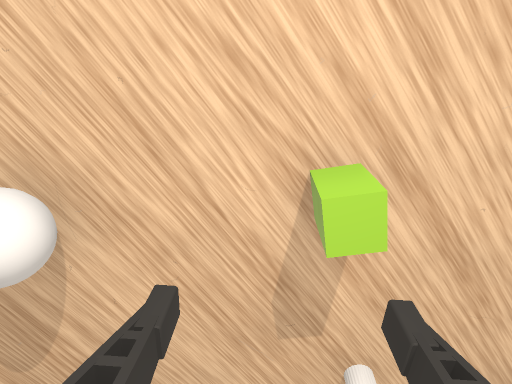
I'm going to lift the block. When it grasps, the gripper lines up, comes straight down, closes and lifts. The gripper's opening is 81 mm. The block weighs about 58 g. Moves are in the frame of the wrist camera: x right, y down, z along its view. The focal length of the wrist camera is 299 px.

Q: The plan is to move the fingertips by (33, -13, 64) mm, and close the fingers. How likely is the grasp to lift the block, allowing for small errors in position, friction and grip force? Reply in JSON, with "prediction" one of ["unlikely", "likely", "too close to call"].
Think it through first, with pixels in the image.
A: Open fingertips: (260, 241) and (393, 249)
Their height above the table: 40 mm
Way in: clear.
The fingers overlap it by 10 mm from their tips.
Width at the pads: 34 mm
Once gripped, the pads press on it head-on.
Weight: about 58 g
Center of mass: (344, 206), 18 mm horizontally from the middle of where it's gripped
The pads can hold that.
Answer: {"prediction": "likely"}
